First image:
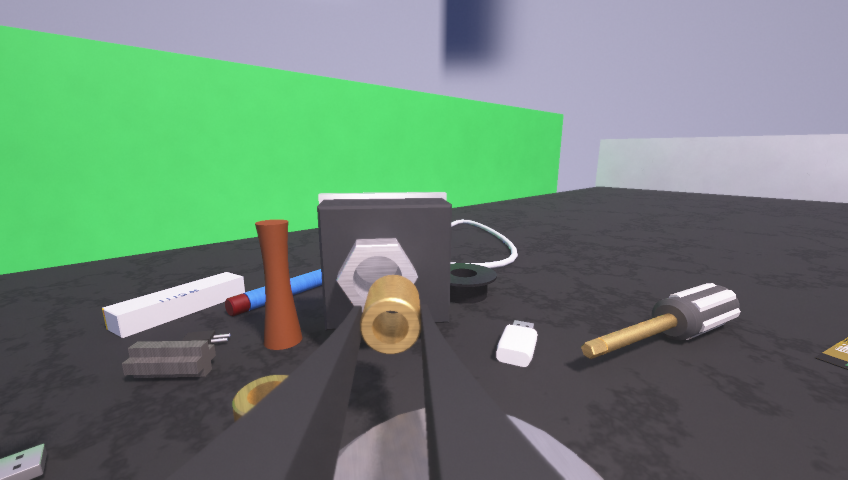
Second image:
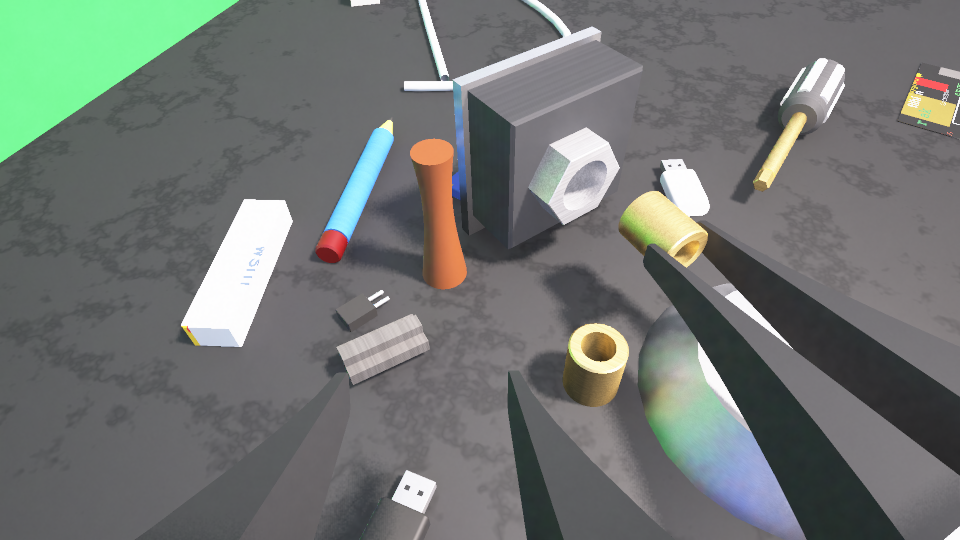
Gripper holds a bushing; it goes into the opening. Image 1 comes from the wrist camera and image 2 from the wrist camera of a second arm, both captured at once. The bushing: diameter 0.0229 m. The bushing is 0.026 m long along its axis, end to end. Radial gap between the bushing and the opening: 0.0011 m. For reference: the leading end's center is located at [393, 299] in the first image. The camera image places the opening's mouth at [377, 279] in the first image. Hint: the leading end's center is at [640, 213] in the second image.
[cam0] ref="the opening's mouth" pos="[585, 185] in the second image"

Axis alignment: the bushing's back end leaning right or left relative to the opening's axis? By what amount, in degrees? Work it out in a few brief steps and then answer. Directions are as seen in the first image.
Leading end at [393, 299]
20 mm back along its center line: [391, 319]
If it were straight, that would be at [396, 319]
The difference has a component of 5.3 px left
At about 2.6 px/mm, that's 5.3 / 2.6 = 2.0 mm
Its back end leans asin(2.0 / 20) = 6° that way, so its leading end points right
Final answer: left, 6 degrees
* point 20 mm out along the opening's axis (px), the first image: [378, 294]
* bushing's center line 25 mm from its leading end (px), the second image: [683, 252]
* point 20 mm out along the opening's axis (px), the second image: [618, 211]
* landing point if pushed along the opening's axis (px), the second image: [595, 180]
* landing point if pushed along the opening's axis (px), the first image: [389, 278]
